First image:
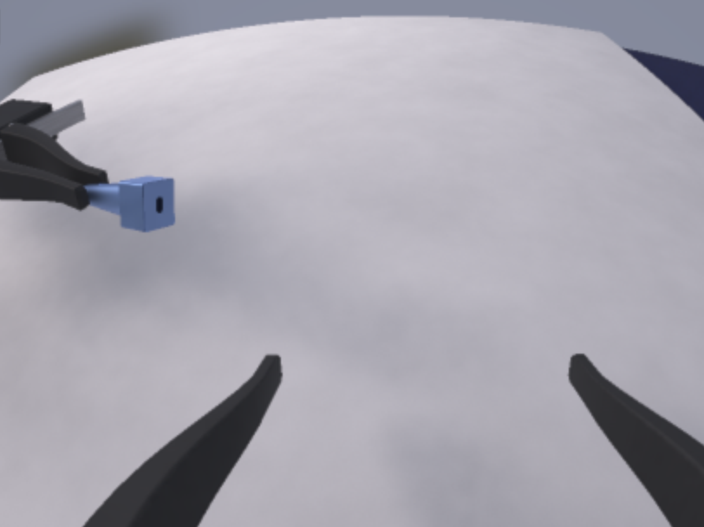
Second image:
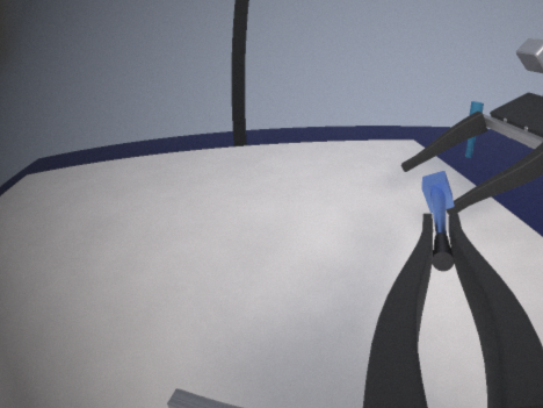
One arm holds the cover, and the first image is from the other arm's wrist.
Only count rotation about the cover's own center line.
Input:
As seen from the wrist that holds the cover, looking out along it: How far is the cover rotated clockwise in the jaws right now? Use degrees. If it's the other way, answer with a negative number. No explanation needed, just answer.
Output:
-17.9
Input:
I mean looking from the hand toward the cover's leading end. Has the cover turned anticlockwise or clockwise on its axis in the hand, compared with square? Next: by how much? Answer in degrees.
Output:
anticlockwise, 17.9°
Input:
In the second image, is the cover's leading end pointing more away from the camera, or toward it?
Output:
away
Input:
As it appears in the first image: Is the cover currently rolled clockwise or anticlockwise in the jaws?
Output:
clockwise
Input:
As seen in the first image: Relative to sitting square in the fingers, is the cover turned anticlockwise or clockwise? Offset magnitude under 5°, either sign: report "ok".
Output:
clockwise
